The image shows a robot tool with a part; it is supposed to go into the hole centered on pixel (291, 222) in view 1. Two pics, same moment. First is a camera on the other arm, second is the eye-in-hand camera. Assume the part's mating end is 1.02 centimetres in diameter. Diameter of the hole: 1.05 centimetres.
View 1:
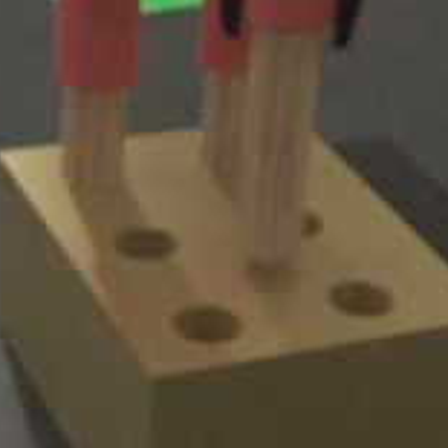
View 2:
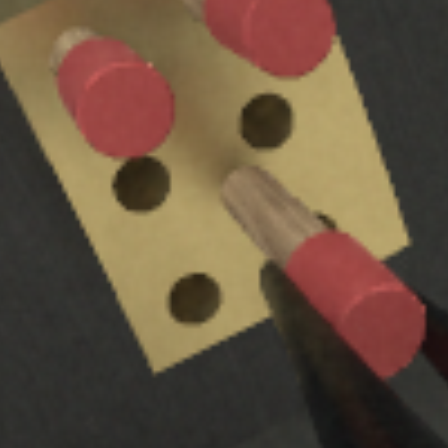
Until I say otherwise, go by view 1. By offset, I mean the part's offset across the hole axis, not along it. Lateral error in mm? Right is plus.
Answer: -3.2 mm
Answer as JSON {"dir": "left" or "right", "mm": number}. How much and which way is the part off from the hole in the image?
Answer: {"dir": "left", "mm": 3.2}
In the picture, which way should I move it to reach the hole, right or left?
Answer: right
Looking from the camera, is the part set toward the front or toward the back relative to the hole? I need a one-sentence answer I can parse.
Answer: It is set toward the front.
